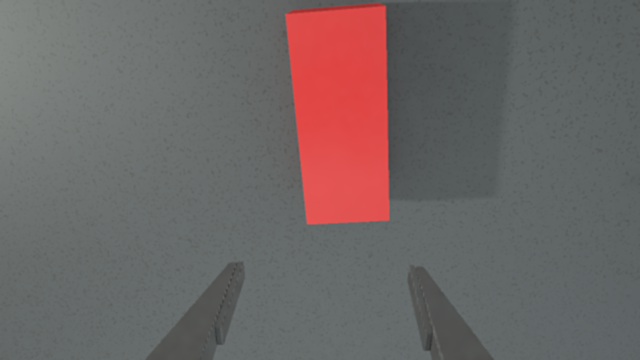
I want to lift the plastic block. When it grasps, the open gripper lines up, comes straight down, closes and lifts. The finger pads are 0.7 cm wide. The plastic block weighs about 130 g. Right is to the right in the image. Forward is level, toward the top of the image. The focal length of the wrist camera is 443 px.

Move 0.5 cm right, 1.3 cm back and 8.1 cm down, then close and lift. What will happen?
It's held firmly, and lifts cleanly.
